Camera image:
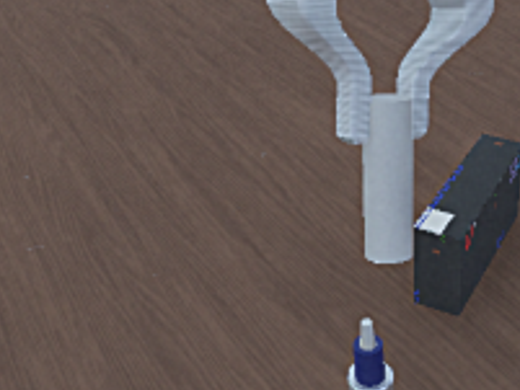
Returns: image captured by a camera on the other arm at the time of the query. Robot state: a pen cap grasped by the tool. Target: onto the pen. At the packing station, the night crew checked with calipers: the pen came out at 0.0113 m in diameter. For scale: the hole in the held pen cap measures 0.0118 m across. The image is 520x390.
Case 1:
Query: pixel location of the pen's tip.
(366, 322)
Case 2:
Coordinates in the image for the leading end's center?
(388, 255)
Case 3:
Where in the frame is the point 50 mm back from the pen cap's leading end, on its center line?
(386, 101)
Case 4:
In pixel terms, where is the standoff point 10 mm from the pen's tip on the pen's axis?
(364, 300)
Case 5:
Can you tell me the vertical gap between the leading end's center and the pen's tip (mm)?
23 mm
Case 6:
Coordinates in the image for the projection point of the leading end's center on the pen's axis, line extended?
(363, 270)
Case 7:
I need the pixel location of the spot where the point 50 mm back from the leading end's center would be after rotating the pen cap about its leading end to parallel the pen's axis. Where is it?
(385, 121)
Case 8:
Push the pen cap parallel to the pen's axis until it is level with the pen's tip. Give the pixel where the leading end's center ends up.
(390, 307)
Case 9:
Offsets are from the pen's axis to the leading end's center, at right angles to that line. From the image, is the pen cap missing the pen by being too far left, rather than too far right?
No
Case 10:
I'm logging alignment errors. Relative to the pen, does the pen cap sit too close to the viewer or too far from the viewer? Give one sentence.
It sits too far from the viewer.
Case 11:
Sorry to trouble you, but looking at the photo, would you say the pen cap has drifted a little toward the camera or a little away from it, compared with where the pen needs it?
away
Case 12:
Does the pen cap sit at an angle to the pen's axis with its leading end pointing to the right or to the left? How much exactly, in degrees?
left, 1°
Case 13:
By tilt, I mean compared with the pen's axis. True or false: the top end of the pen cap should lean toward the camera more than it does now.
True
